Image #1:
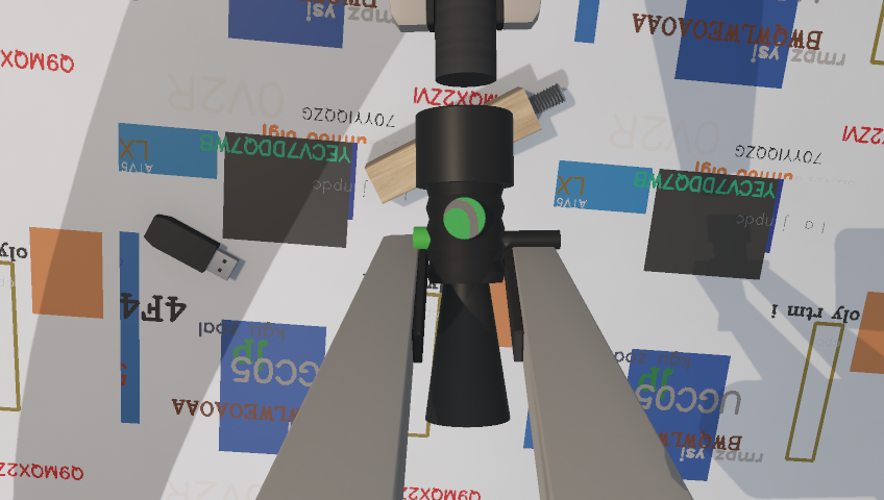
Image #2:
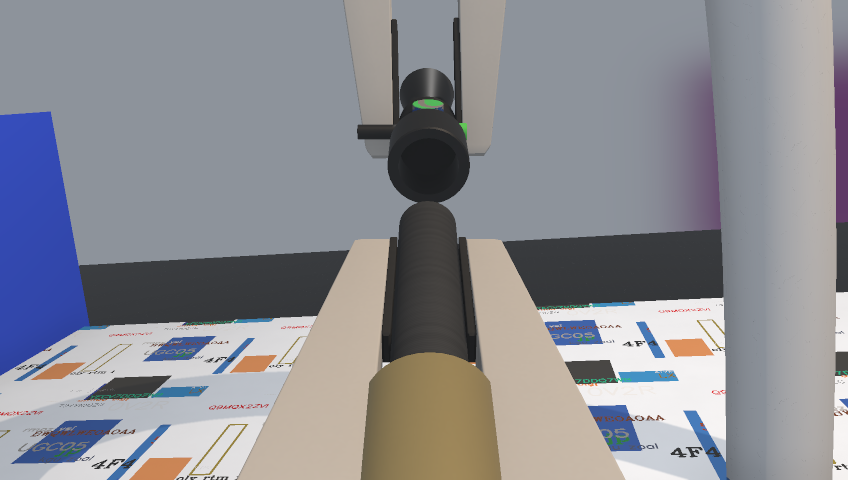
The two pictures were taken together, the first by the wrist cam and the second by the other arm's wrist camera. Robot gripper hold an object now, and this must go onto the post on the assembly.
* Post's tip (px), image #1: (465, 80)
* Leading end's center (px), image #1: (464, 114)
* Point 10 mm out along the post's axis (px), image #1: (466, 135)
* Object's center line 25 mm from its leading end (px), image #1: (465, 262)
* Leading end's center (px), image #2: (428, 166)
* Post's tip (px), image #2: (427, 227)
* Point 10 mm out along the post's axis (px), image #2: (427, 205)
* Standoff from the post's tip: 8.1 mm
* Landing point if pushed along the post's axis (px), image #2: (428, 182)
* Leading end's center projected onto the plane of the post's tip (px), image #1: (463, 66)

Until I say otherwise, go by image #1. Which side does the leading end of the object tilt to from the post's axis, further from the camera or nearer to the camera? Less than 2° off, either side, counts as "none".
none

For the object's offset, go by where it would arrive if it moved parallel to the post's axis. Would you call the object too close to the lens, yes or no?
Yes

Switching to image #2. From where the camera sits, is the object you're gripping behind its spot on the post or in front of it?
In front
